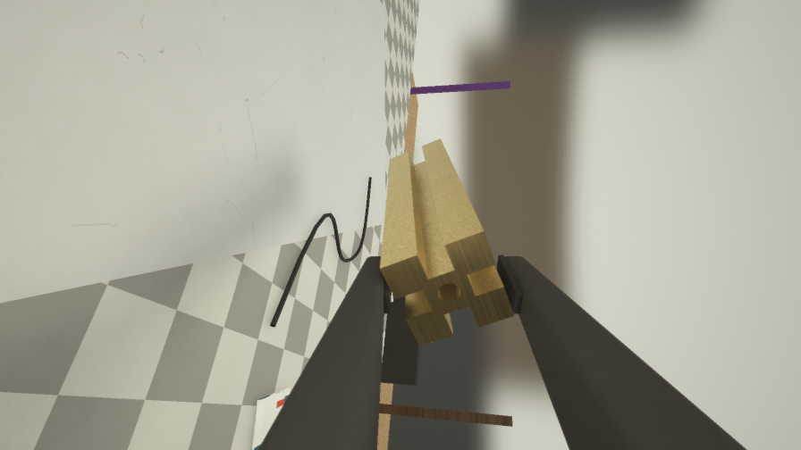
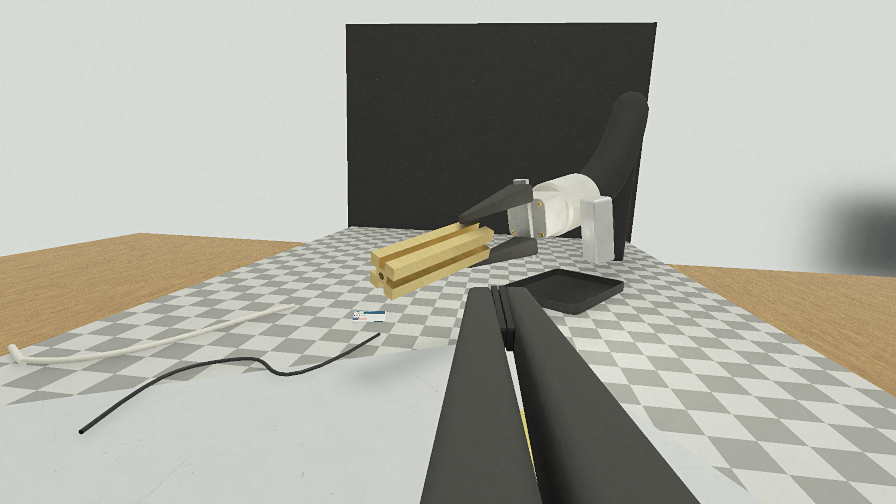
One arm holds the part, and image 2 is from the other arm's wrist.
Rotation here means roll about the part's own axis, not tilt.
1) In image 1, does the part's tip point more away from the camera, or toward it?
away

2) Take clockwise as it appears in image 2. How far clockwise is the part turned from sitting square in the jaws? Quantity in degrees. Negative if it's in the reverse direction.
23

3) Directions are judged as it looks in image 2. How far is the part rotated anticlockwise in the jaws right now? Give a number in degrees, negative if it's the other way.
-23

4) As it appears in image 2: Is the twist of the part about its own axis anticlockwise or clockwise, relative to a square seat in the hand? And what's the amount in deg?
23° clockwise
